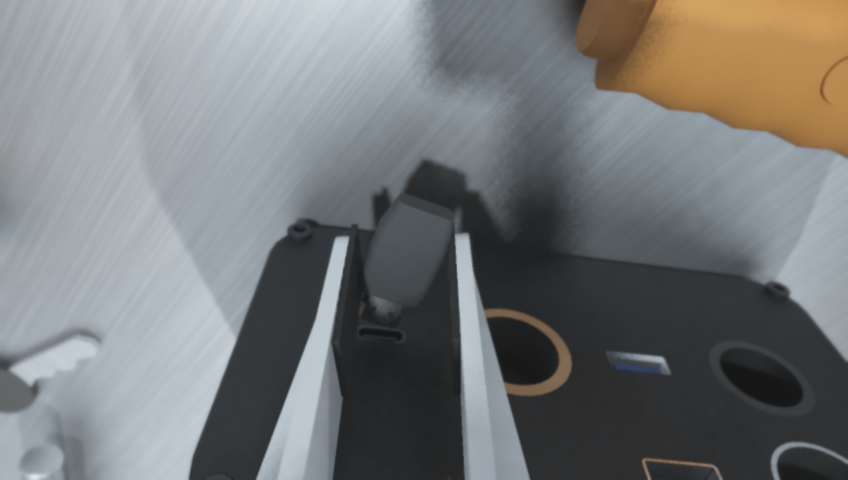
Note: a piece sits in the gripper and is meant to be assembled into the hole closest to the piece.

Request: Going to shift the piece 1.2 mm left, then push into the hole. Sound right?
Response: Not yet. That move goes the wrong way. Swing the piece's tail end 13° left and 6° toward the camera, pivoting on its tip. Shift the piece 1.2 mm right. Then slide it straight in.
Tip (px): (376, 320)
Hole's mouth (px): (380, 334)
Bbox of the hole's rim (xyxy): [358, 327, 402, 341]
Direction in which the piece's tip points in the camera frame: [-0.37, 0.82, 0.44]
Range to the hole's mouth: 11.9 cm
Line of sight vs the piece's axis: 55°
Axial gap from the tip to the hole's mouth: 3.0 mm
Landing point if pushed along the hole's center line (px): (374, 332)
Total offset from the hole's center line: 1.3 mm
